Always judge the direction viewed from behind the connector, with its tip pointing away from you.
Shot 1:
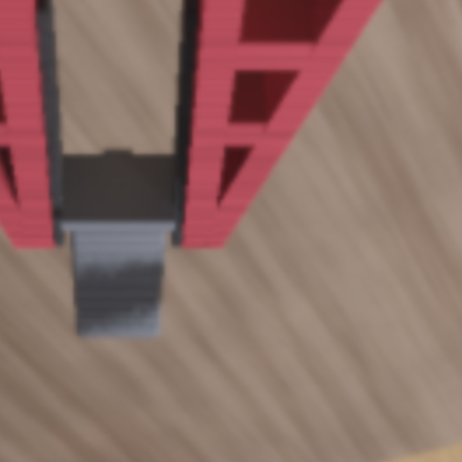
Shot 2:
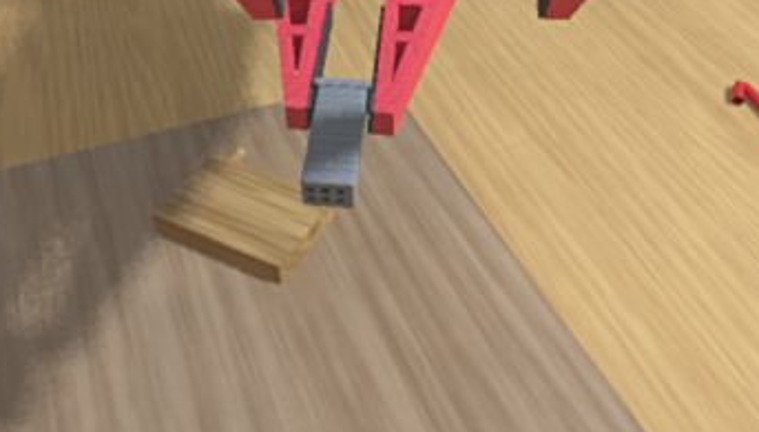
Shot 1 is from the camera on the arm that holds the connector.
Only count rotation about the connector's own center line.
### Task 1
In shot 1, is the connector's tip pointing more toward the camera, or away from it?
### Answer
away

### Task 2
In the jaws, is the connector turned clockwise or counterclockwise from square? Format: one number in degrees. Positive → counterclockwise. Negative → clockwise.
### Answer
0
